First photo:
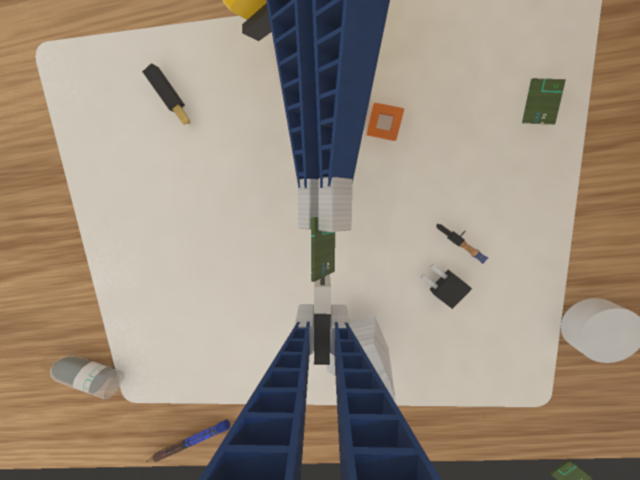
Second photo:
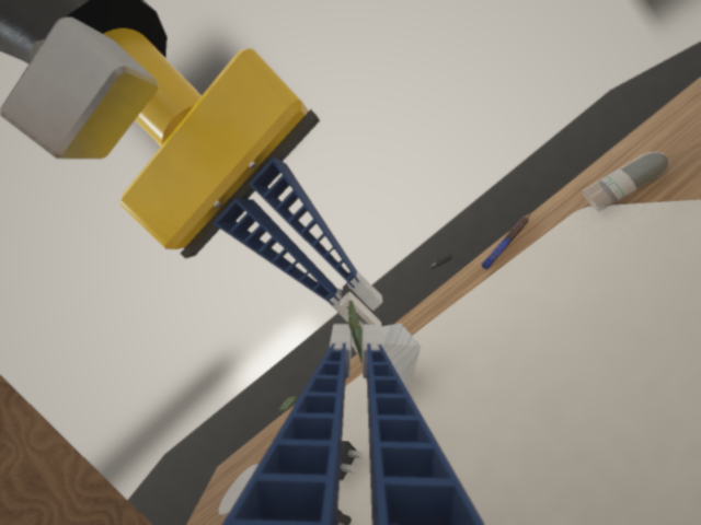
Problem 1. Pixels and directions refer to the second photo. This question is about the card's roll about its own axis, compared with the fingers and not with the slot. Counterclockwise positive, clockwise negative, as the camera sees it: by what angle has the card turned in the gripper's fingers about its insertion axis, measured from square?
17°
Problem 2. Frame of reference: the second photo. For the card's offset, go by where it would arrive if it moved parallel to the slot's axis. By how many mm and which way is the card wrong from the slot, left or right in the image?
3.1 mm left
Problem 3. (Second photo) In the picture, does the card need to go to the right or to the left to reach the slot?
It needs to go to the right.
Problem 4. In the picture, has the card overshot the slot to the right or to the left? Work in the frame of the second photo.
It has overshot to the left.
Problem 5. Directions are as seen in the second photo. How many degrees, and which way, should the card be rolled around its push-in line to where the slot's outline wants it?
27° counterclockwise.
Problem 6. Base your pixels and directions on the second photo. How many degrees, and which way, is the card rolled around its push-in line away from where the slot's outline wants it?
27° clockwise.
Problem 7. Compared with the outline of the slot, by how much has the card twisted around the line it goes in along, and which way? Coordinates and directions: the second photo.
Clockwise, 27°.
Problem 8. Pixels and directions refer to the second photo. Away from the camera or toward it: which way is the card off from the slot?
toward
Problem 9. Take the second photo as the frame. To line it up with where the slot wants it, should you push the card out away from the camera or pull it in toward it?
Push out
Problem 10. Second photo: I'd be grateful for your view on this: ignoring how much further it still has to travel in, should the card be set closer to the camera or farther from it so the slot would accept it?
farther
